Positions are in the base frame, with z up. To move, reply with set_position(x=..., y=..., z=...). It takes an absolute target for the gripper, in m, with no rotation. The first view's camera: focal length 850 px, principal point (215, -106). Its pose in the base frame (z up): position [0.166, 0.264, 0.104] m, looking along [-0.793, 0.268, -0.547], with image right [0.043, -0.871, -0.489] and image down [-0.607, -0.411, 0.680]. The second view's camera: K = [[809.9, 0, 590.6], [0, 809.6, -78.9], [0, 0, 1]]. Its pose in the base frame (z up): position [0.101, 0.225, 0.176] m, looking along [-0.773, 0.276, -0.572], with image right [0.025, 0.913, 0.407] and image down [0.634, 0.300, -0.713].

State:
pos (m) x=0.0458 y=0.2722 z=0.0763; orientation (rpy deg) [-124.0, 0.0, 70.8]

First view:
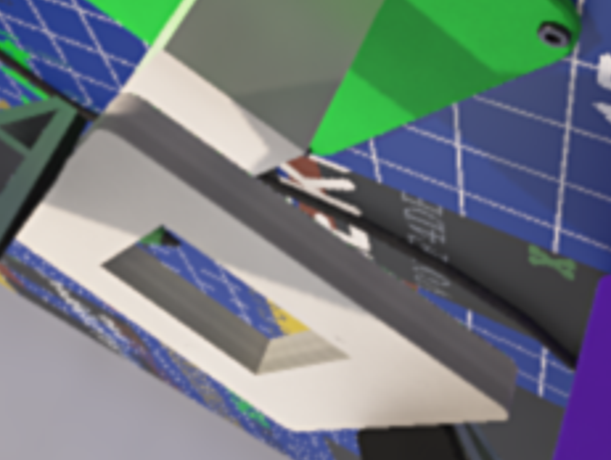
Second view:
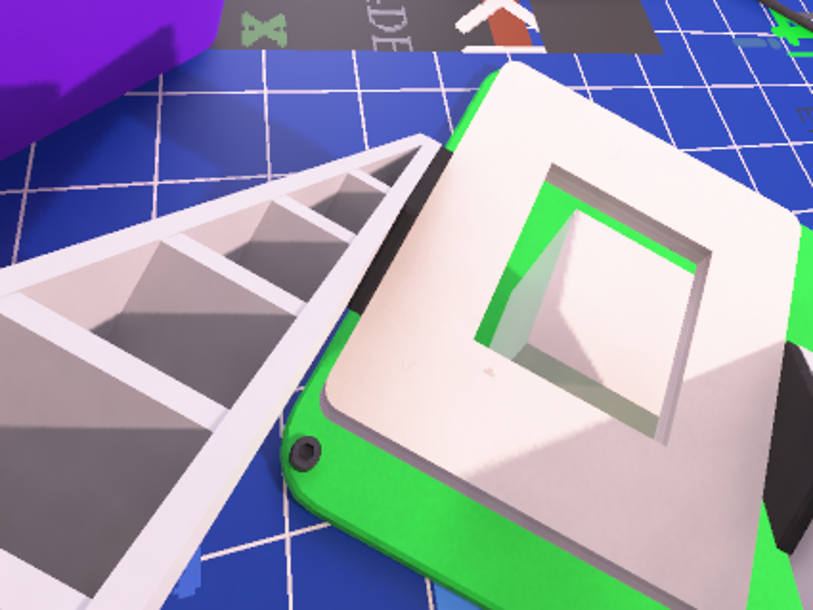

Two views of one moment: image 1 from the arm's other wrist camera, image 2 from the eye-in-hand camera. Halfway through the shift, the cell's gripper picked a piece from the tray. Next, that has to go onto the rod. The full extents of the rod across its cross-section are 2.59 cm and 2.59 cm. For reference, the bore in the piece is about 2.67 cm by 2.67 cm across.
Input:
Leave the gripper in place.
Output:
set_position(x=0.0458, y=0.2722, z=0.0763)
